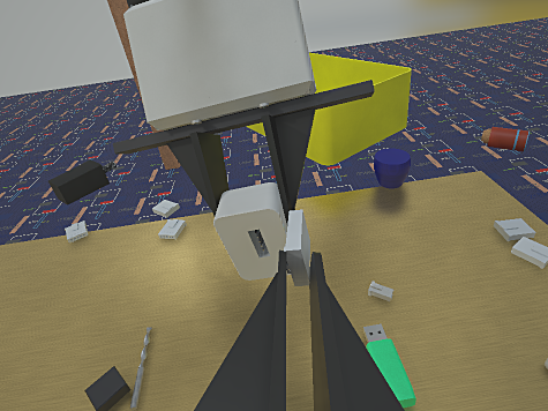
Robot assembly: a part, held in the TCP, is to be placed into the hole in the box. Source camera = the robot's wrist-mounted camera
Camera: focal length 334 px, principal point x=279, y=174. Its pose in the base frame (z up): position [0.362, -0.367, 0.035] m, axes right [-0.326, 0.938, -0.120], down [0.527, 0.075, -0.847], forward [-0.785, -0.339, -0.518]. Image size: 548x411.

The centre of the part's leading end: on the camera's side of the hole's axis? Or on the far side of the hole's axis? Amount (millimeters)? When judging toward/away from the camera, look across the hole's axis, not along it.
22.0 mm to the camera's side
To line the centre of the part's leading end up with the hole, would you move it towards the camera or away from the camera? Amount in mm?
22.0 mm away
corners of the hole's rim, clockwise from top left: x=247, y=231, x=259, y=229, x=270, y=256, x=259, y=257
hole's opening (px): x=259, y=244
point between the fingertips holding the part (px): x=298, y=258
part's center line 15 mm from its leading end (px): x=298, y=253
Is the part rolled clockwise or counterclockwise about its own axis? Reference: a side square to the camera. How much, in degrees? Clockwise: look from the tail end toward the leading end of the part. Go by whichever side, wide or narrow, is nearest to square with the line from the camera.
13° counterclockwise
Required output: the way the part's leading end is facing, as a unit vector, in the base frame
[-0.97, -0.23, 0.05]
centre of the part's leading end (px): x=300, y=226
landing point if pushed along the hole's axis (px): x=300, y=211
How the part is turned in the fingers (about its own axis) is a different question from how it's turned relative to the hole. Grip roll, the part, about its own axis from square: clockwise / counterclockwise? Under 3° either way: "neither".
counterclockwise
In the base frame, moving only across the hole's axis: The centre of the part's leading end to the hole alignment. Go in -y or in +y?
-y
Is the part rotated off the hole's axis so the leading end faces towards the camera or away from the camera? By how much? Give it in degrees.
1° towards
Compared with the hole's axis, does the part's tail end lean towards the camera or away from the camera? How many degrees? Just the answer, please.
1° away
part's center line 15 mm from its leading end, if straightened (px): x=300, y=253
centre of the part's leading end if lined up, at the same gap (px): x=257, y=259
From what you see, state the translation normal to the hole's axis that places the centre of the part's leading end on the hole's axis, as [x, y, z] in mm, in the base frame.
[5.0, -20.4, -18.7]
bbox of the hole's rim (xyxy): [247, 229, 270, 257]
